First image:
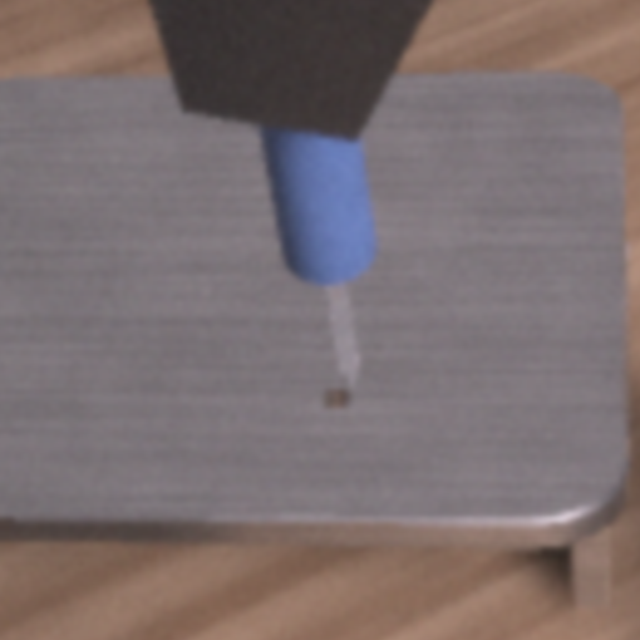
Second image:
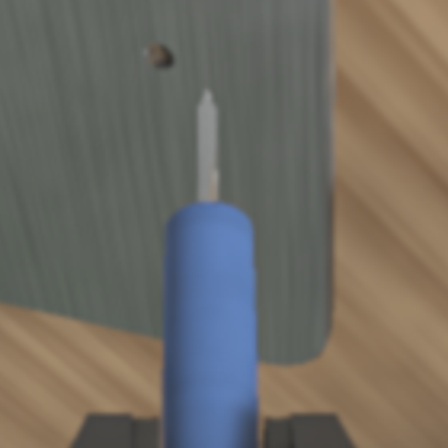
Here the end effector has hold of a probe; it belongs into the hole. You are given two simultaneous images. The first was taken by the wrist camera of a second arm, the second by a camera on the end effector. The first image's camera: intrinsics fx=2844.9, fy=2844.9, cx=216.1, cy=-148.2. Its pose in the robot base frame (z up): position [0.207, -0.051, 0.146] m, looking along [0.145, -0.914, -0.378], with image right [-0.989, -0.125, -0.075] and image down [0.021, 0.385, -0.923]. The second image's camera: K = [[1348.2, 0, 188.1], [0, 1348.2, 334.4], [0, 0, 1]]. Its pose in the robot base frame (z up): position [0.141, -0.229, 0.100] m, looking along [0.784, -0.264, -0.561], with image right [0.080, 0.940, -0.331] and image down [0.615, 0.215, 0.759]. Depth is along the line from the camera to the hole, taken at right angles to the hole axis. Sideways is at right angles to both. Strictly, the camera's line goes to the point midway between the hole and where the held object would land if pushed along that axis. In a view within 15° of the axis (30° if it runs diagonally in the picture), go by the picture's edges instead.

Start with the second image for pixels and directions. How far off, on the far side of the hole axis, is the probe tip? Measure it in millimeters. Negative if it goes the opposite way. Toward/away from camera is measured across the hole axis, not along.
-6
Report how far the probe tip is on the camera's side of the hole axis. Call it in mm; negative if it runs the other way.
6
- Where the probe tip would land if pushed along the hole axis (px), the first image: [356, 446]
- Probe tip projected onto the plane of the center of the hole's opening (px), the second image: [227, 49]
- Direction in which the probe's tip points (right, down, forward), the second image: [0.00, -0.80, 0.60]
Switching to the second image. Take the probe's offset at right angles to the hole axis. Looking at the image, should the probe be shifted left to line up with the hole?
Yes
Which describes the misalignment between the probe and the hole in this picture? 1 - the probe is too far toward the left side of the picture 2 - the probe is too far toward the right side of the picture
2
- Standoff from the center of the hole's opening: 7 mm
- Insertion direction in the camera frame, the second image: [0.33, -0.76, 0.56]
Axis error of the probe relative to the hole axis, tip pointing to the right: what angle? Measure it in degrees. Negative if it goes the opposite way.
-18
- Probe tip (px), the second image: [206, 91]
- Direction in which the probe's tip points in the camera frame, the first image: [0.14, 0.74, 0.65]
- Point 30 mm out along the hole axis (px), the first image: [316, 114]
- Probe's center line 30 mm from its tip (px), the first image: [314, 161]
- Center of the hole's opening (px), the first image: [336, 398]
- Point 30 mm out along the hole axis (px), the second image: [51, 259]
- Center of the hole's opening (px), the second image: [159, 56]
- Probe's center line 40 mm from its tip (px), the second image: [210, 422]
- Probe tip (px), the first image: [352, 384]
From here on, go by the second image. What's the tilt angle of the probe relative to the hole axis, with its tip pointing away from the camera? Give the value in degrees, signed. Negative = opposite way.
7
